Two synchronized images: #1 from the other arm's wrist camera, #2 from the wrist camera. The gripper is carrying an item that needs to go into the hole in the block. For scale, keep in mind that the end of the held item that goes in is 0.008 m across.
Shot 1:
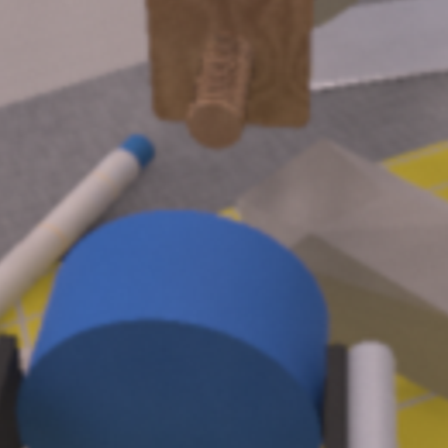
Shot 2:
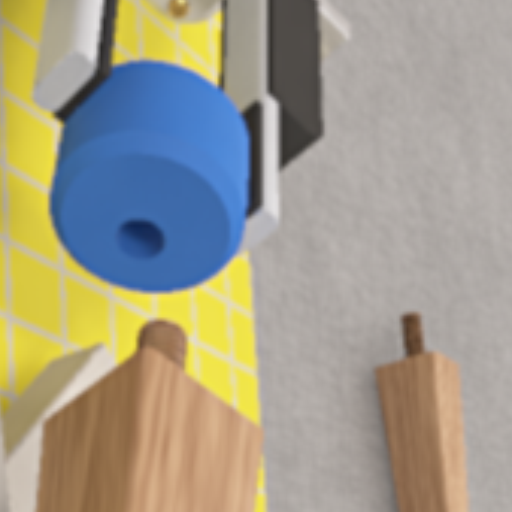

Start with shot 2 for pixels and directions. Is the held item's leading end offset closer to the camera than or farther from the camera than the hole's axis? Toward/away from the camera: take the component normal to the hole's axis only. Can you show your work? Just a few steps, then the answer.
Shot 2: tip at [162, 336], hole at [140, 239]
Shot 1: tip at [214, 126], hole at [185, 325]
Let g be the gap along the axis, d the offset away from shot 2's camera, and s the offset to the right in shot 2
s ≈ 5.3 mm
In shot 2 it looks 13.3 mm out along the axis: 0.65 g + 0.76 d - 0.01 s = 13.3
In shot 1 it looks 27.1 mm out along the axis: 0.67 g - 0.67 d + 0.33 s = 27.1
Solving: g = 29.9 mm, d = -8.0 mm
Answer: closer
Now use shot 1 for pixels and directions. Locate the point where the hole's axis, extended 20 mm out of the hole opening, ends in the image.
[204, 227]
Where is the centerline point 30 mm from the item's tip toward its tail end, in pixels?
[237, 17]
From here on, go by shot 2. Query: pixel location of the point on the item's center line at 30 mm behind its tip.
[147, 489]
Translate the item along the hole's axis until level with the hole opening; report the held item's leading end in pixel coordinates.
[175, 206]
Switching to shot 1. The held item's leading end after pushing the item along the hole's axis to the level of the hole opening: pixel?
[186, 264]
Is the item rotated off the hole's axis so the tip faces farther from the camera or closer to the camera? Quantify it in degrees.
0°
